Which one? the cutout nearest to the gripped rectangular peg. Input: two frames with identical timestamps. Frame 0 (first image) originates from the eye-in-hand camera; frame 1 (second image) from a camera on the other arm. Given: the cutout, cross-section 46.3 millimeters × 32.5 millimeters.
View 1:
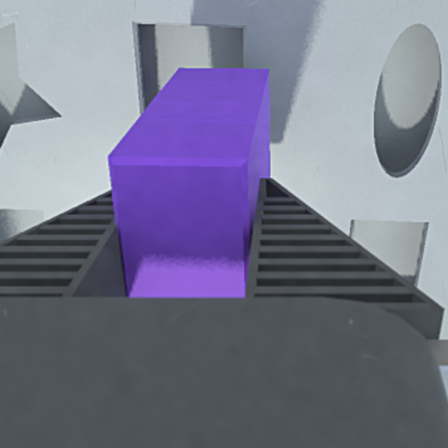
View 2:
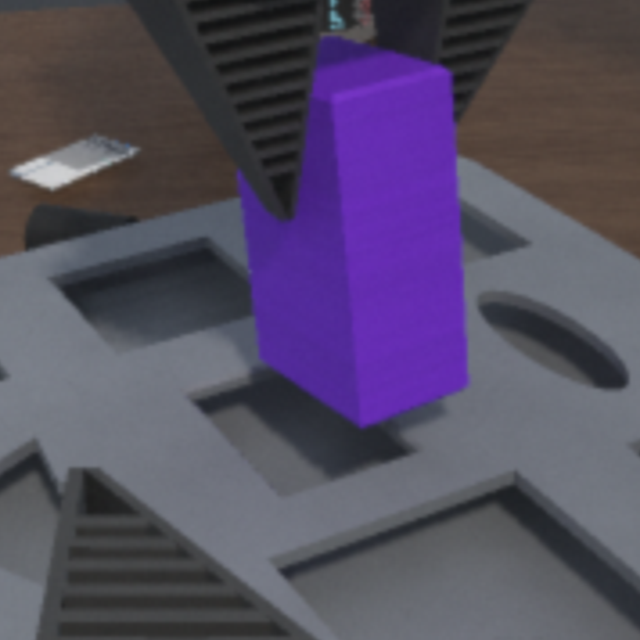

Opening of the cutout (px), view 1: (192, 97)
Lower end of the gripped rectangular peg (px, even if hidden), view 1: (227, 131)
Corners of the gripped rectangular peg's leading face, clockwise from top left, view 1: (184, 70), (265, 71), (267, 187), (191, 186)
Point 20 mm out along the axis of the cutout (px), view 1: (181, 125)
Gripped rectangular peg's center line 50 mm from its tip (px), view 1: (199, 208)
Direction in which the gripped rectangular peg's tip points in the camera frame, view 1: [0.03, -0.37, 0.93]
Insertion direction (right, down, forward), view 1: [0.01, -0.47, 0.88]
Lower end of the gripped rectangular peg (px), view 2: (361, 376)
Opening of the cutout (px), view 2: (298, 418)
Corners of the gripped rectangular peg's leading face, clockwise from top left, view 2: (267, 363), (360, 331), (460, 390), (363, 428)
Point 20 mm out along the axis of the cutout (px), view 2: (296, 338)
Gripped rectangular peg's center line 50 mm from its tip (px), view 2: (341, 154)
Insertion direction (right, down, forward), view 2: [0.06, 0.85, 0.52]
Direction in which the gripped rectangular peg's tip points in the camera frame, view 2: [0.13, 0.89, 0.45]
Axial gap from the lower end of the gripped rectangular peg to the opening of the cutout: 10.1 mm
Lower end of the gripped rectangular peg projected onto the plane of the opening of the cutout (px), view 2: (361, 416)
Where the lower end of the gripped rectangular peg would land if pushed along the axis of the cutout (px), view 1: (230, 117)
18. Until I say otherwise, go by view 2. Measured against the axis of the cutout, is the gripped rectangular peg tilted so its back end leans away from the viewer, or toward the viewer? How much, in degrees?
Away, 4 deg
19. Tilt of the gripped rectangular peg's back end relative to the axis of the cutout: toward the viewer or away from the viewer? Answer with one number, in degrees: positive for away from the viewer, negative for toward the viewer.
+4
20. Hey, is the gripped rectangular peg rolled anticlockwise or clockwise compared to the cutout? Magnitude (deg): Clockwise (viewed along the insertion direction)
Anticlockwise, 2 deg
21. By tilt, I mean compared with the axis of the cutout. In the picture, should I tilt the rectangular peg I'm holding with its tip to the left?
Yes
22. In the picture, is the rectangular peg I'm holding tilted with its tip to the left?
No
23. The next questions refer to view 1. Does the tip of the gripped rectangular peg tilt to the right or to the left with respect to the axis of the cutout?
Right
